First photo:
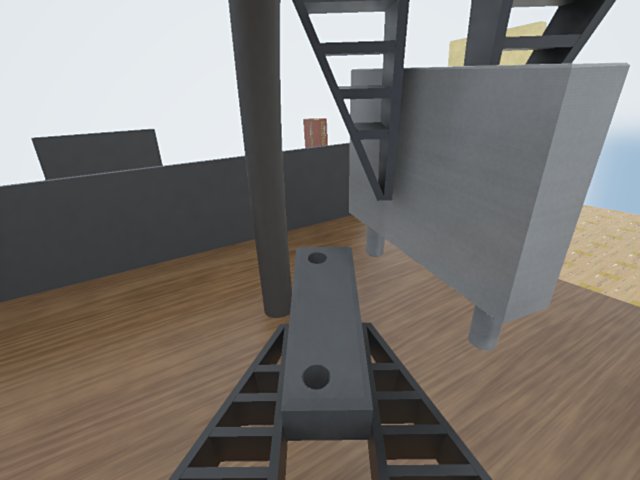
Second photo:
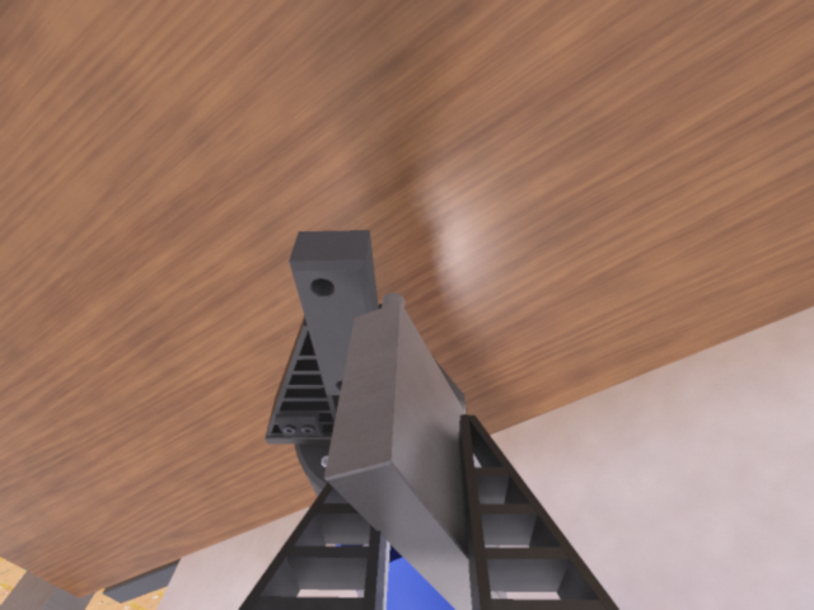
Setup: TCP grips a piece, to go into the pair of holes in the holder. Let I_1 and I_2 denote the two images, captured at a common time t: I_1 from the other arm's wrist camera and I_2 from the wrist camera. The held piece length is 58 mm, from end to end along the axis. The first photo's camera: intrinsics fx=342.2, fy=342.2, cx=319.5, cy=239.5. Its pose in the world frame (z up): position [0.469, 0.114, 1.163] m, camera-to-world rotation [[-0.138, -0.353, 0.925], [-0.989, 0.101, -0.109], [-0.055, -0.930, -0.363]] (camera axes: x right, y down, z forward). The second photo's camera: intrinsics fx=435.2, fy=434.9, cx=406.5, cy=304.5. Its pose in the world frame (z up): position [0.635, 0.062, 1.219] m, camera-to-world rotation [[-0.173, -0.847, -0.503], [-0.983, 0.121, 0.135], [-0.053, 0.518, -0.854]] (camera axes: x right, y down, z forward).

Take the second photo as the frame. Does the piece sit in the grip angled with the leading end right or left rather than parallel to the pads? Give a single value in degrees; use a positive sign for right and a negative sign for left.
0
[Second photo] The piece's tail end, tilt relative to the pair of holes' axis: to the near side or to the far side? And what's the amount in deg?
8° to the near side
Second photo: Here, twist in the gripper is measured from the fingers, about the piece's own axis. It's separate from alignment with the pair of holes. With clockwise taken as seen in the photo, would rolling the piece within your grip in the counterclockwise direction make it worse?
Yes
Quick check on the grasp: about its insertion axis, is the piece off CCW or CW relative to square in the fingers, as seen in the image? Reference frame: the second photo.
CCW
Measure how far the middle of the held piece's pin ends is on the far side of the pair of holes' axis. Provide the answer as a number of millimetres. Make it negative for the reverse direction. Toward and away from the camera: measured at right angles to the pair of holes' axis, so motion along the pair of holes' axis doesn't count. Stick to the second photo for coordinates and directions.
-3.4
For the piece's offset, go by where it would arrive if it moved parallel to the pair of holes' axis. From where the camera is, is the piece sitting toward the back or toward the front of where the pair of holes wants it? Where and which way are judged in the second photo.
front
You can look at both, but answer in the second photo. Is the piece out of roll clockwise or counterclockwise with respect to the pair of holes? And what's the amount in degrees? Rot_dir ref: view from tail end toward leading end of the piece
23° counterclockwise
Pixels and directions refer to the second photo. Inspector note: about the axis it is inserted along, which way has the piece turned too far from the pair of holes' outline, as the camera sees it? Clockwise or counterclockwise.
counterclockwise
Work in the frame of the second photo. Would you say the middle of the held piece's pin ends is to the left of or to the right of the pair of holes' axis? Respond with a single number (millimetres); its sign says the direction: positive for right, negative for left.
29.4
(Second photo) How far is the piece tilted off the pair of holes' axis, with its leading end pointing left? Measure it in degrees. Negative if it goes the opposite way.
-1
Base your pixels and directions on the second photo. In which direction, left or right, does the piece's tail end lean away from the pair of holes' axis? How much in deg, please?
1° left
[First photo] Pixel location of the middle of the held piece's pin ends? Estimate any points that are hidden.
(417, 289)
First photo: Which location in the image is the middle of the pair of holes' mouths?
(317, 305)
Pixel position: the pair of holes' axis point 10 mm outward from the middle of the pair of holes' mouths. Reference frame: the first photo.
(316, 280)
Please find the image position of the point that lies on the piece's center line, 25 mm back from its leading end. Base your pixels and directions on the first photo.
(427, 208)
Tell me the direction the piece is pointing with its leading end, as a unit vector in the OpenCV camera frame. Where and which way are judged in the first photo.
[0.03, 0.89, 0.45]
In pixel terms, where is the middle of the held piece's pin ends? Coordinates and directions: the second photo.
(427, 357)
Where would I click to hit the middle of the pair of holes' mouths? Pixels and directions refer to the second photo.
(335, 343)
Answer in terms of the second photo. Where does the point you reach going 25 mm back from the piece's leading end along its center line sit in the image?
(429, 423)
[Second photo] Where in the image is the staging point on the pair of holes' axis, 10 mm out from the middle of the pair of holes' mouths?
(331, 367)
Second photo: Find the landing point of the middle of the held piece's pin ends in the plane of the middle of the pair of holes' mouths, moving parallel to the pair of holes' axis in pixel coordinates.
(427, 342)
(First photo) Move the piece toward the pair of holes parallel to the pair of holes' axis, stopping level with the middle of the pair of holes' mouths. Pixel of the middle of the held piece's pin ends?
(414, 304)
